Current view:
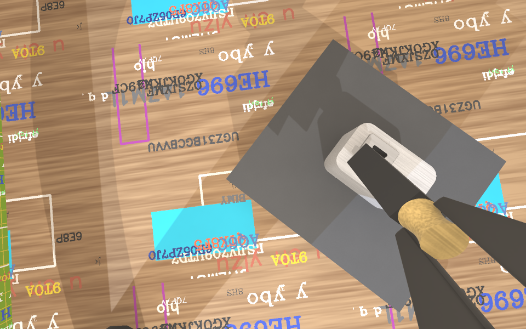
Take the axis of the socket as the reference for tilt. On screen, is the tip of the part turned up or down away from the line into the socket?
up
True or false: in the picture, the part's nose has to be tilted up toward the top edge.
False
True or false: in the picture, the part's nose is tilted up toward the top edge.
True
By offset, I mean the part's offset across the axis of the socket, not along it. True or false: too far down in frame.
False
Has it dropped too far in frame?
No
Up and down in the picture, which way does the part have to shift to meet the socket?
Down
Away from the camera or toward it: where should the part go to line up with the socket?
Away from it
